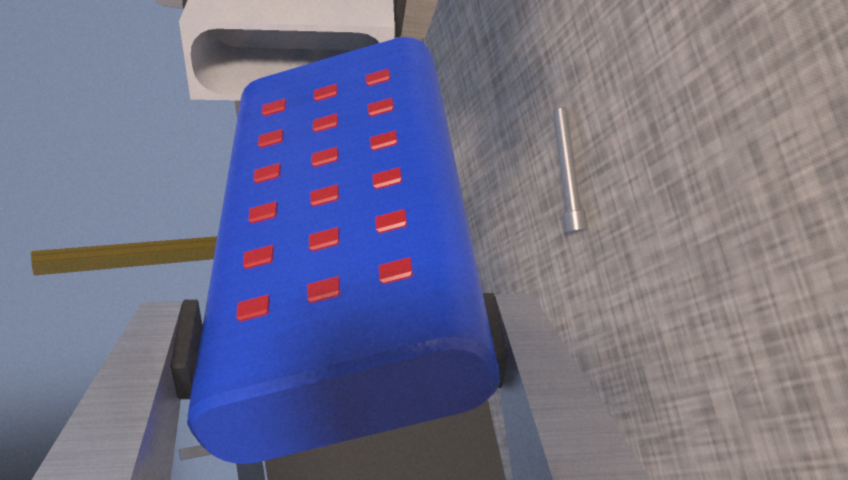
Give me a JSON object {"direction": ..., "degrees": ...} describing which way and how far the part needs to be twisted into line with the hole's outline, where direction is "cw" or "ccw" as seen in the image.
{"direction": "cw", "degrees": 18}
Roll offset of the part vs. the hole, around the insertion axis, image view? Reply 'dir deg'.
ccw 18
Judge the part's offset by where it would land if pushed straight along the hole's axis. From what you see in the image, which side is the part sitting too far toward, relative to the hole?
The right
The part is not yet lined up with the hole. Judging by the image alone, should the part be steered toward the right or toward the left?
Toward the left
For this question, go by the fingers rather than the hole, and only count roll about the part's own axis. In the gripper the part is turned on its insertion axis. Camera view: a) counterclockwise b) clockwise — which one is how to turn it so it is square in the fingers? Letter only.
b
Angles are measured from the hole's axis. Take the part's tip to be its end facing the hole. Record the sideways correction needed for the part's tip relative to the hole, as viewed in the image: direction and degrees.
Right, 2°
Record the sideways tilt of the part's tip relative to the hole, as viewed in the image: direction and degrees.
Left, 2°
